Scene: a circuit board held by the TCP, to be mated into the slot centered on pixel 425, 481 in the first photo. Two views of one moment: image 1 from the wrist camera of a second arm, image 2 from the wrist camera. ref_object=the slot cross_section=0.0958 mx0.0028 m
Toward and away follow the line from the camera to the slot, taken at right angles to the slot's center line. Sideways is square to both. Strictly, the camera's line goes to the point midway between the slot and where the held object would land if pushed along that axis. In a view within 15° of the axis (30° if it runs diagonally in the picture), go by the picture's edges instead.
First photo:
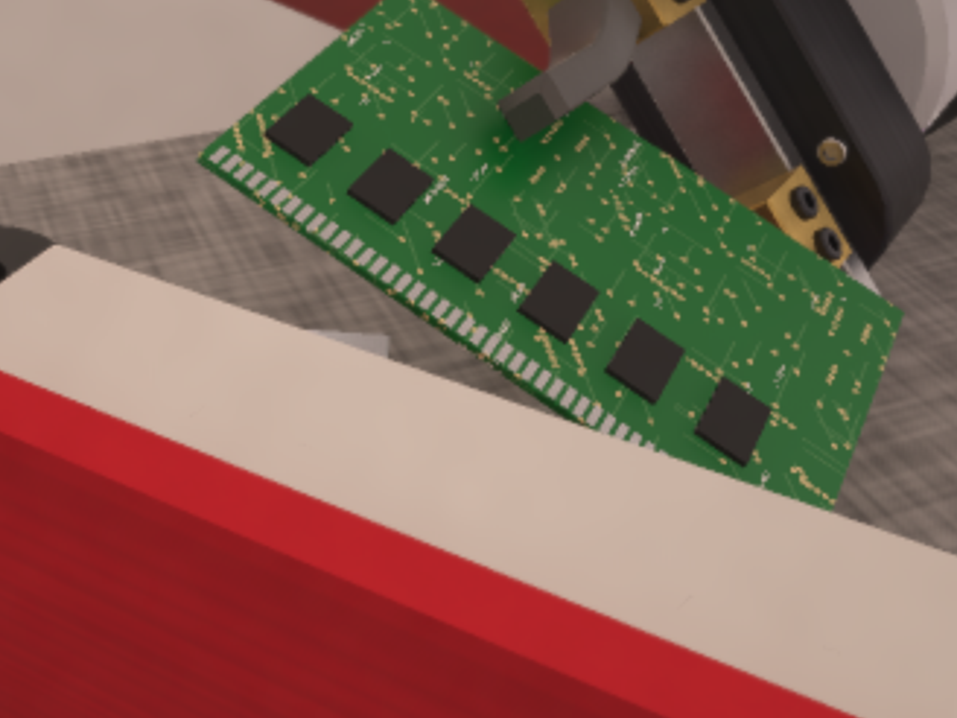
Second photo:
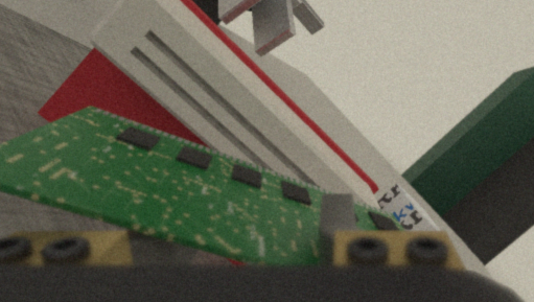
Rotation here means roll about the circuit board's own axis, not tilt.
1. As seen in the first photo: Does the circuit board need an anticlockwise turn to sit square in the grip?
no
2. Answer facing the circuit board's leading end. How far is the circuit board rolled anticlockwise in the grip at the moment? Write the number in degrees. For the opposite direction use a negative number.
24
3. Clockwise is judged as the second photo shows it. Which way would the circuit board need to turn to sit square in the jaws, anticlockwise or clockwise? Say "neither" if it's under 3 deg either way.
anticlockwise
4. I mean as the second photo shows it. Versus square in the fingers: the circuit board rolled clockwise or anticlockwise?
clockwise
